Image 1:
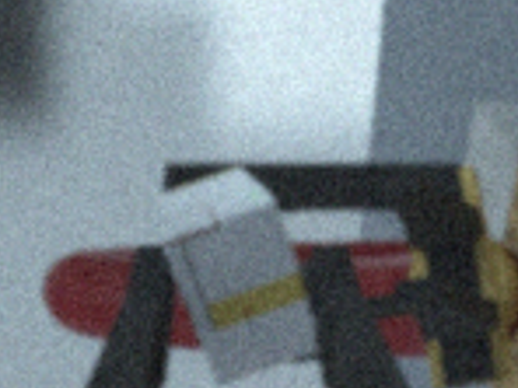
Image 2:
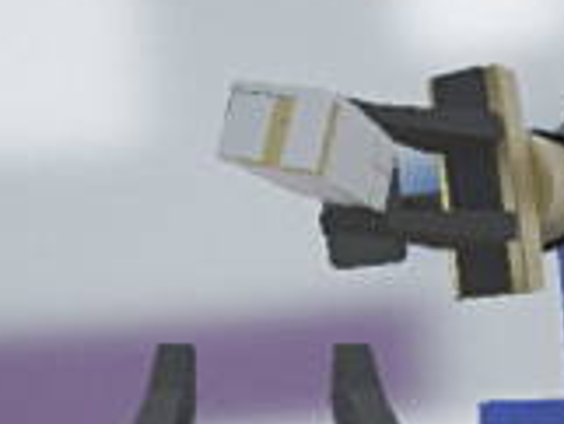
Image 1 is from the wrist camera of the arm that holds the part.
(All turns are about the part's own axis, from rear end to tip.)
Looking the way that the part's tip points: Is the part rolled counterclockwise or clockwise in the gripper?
Counterclockwise

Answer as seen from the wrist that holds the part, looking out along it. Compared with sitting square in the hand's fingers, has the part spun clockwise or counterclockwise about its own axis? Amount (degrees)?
Counterclockwise, 19°

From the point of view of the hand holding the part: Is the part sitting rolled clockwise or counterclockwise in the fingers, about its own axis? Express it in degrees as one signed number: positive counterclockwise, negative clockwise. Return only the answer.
19

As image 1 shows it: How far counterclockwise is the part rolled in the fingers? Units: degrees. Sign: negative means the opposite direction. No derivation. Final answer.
19
